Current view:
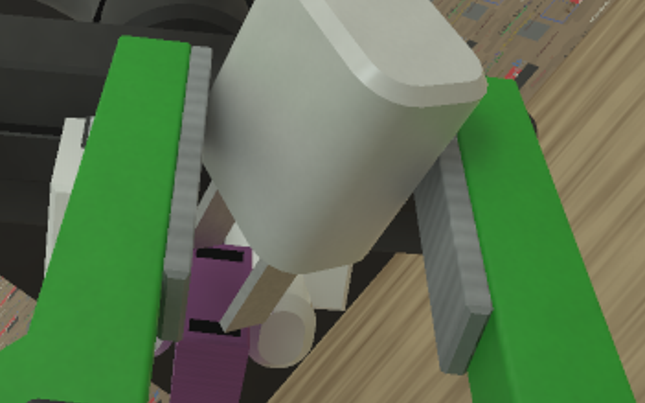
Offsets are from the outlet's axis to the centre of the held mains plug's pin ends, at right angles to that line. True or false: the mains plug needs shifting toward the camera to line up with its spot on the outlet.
False
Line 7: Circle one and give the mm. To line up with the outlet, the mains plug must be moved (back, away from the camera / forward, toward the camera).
Back, away from the camera, 2.6 mm
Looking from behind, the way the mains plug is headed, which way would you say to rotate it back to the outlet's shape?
Clockwise.
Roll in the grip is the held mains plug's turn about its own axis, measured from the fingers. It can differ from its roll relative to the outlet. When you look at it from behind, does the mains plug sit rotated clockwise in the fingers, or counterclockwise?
counterclockwise
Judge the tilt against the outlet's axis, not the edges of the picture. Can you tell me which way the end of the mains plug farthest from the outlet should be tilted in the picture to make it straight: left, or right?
Left
